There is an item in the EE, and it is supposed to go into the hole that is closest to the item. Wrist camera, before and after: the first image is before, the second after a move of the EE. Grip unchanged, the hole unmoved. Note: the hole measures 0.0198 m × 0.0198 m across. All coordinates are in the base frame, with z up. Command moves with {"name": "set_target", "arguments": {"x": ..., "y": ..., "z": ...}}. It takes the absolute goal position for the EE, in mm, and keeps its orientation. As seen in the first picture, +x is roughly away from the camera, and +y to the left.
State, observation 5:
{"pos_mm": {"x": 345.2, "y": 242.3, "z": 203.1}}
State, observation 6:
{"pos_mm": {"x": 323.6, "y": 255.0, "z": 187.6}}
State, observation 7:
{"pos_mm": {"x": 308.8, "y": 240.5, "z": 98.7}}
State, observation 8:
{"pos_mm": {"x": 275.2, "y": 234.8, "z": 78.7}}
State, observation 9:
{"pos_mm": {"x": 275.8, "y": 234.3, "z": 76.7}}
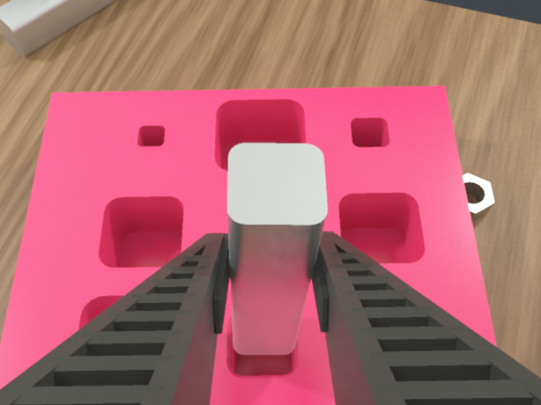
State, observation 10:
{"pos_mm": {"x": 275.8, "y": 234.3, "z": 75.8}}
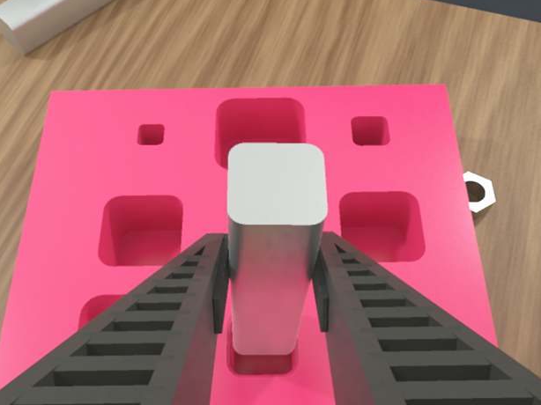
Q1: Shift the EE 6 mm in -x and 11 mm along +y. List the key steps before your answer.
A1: Now at {"x": 275.8, "y": 234.3, "z": 75.8}
Move by {"x": -6.0, "y": 11.0, "z": 0.0}
x: 275.8 - 6.0 = 269.8
y: 234.3 + 11.0 = 245.3
z: 75.8 + 0.0 = 75.8
So: {"name": "set_target", "arguments": {"x": 269.8, "y": 245.3, "z": 75.8}}
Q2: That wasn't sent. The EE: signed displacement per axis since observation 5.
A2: {"x": -69.4, "y": -8.0, "z": -127.3}
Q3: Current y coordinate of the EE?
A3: 234.3
